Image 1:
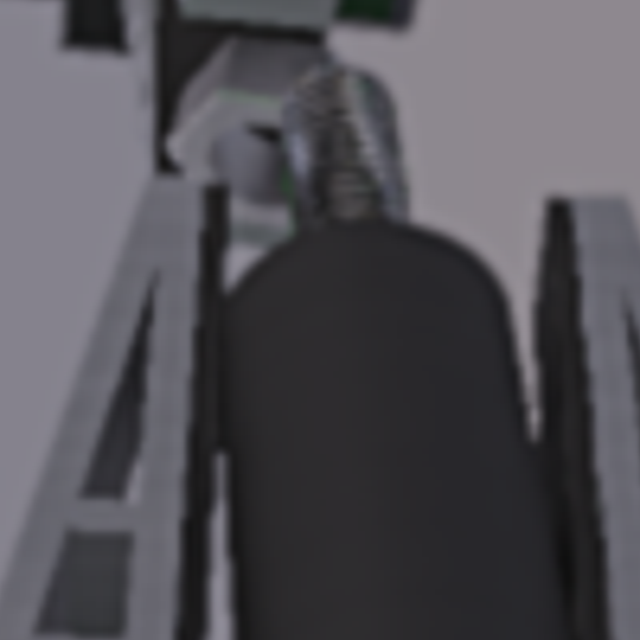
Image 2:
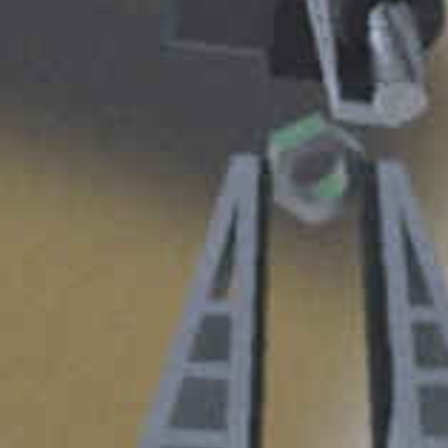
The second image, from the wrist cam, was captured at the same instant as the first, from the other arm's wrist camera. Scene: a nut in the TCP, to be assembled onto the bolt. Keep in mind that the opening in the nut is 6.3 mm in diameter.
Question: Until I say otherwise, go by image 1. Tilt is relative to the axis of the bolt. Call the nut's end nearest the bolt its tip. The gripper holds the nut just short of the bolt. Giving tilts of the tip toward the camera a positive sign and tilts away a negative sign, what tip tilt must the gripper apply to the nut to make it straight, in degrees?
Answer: +6°

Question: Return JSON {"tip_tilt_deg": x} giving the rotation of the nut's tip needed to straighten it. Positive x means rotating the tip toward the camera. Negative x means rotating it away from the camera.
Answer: {"tip_tilt_deg": 6}

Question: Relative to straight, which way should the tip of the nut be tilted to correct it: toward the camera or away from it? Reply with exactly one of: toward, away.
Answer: toward

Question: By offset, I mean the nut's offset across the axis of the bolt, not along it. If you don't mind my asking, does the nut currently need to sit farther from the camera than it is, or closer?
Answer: closer

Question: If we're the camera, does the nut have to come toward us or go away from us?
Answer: toward us

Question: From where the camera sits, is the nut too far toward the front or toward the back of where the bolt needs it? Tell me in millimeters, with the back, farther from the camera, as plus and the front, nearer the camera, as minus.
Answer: +10 mm

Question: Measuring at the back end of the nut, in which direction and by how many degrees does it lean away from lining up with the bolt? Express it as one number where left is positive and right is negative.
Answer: -15°

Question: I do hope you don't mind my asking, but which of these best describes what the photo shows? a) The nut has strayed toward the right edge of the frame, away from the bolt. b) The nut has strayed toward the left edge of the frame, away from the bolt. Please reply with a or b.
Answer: b

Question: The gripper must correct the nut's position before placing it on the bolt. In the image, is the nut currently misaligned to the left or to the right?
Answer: To the left

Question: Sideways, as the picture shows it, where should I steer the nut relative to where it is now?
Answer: Further right
